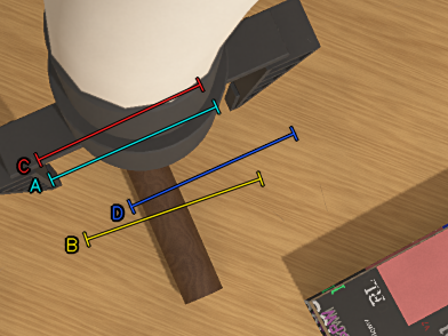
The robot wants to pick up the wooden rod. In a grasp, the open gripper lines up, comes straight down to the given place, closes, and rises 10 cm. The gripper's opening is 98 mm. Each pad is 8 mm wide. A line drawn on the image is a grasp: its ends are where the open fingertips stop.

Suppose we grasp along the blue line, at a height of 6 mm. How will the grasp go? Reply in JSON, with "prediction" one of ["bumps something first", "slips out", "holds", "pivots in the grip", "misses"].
{"prediction": "holds"}
